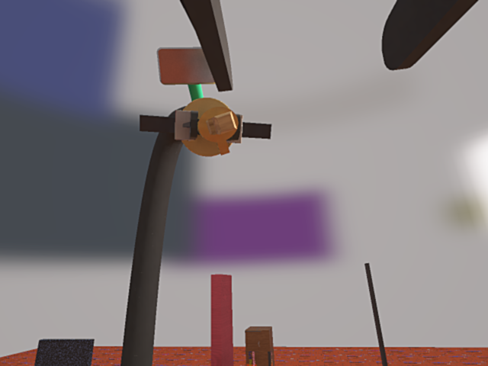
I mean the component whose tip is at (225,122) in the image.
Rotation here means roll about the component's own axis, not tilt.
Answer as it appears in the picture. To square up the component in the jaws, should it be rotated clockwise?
yes
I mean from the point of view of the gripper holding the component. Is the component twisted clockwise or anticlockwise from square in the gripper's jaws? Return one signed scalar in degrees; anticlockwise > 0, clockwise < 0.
-21
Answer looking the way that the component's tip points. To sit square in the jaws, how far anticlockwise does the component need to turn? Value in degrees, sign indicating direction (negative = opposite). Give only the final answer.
21
